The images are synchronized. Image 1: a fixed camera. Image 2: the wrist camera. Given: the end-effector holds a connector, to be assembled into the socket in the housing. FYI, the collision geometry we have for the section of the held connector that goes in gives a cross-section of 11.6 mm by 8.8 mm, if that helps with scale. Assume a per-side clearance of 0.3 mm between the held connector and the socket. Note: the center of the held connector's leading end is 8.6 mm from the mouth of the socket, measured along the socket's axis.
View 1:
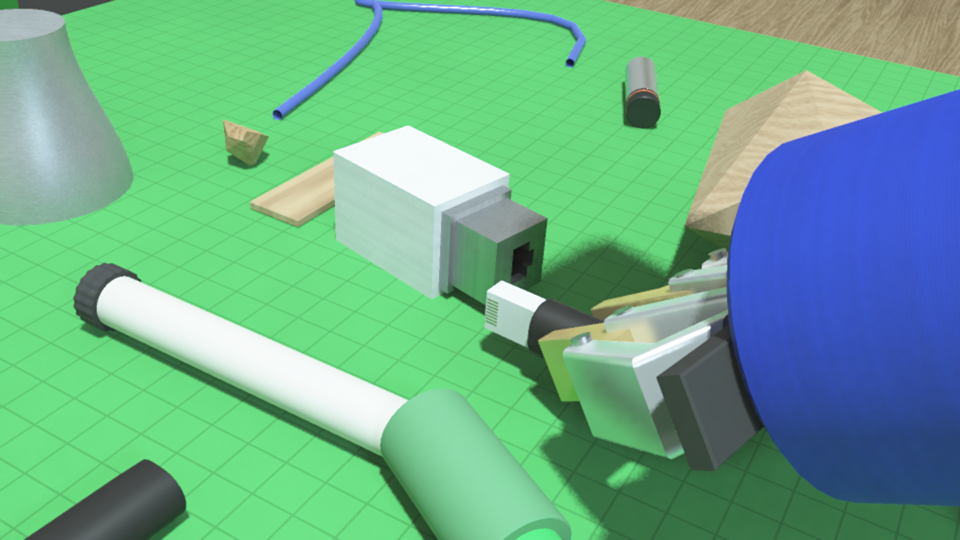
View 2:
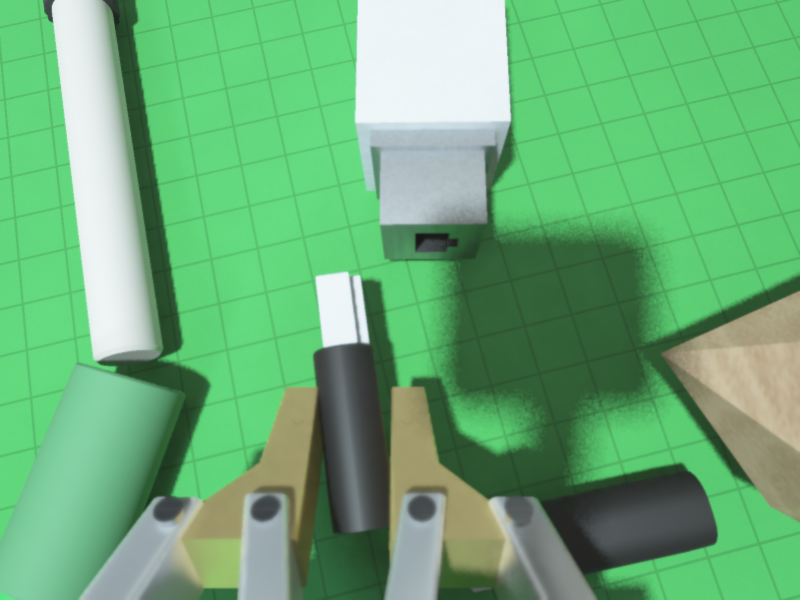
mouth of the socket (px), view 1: (520, 263)
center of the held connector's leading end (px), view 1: (492, 303)
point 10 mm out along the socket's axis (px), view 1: (546, 277)
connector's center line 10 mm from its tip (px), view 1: (523, 317)
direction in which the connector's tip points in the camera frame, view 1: [-0.81, -0.35, 0.47]
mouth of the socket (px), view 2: (431, 243)
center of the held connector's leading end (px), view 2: (334, 281)
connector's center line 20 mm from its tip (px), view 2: (346, 374)
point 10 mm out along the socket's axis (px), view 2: (432, 287)
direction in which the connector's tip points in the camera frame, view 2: [-0.14, -0.95, 0.26]
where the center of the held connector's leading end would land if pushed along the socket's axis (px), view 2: (335, 243)
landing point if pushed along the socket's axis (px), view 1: (469, 290)

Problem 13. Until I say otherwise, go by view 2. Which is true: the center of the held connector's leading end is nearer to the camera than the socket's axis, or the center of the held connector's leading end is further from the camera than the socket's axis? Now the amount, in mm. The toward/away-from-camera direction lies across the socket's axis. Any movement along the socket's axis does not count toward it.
further, 1.0 mm

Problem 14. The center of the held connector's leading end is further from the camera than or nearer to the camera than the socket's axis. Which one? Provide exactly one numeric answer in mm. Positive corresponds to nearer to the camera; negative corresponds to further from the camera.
-1.0

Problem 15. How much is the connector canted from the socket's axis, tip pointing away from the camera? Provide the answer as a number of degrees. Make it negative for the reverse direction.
1

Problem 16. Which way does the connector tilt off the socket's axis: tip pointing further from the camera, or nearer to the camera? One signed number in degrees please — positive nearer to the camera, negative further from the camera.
-1

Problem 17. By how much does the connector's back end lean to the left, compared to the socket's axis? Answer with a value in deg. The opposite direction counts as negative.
-8

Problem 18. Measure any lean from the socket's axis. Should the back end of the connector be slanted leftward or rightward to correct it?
It should be slanted leftward.

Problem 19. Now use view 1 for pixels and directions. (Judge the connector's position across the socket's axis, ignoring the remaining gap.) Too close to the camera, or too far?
Too close.

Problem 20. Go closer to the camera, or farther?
Farther.
